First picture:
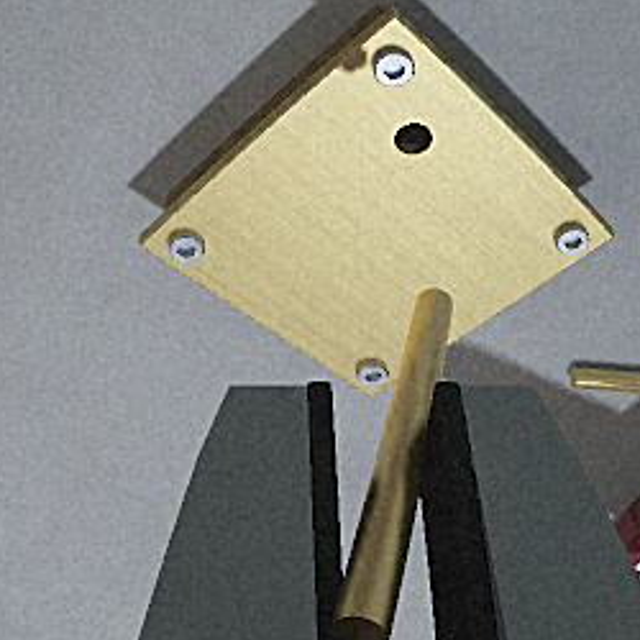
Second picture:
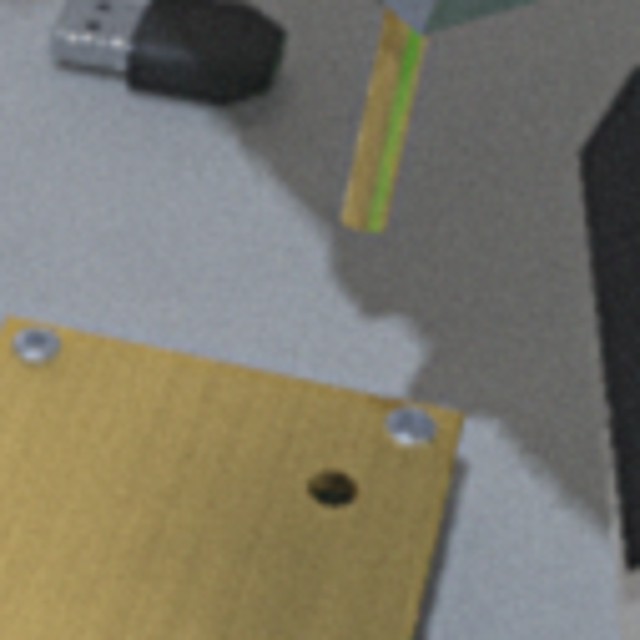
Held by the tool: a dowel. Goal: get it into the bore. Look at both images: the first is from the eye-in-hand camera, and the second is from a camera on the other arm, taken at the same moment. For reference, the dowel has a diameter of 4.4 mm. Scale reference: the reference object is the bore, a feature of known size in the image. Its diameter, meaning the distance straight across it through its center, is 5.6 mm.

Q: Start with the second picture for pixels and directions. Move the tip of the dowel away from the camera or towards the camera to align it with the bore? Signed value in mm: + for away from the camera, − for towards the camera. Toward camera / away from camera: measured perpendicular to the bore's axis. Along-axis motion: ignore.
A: -1.8

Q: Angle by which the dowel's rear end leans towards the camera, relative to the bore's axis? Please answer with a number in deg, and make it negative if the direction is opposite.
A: -21

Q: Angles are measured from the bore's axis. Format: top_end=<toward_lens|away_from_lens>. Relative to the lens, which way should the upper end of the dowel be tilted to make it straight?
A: top_end=toward_lens

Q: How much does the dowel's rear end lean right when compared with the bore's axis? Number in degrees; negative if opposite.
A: 4

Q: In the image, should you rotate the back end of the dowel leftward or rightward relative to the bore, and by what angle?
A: Leftward, 4°

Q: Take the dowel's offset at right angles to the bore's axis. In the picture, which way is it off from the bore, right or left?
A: left

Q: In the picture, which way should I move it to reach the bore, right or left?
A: right

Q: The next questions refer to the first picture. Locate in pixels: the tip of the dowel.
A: (434, 305)

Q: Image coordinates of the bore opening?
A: (413, 139)

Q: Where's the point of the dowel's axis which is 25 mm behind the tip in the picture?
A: (409, 424)

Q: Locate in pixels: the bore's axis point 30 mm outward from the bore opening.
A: (443, 275)

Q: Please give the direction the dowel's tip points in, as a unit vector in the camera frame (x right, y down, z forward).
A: [0.28, -0.58, 0.77]

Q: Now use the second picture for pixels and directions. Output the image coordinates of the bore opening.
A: (333, 489)

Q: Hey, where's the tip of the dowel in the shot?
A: (363, 223)

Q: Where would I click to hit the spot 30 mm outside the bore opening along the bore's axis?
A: (363, 280)

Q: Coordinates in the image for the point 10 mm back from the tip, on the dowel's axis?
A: (383, 126)

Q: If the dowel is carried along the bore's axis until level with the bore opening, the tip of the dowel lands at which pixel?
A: (327, 476)

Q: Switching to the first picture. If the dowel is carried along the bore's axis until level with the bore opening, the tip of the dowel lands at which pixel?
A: (400, 136)
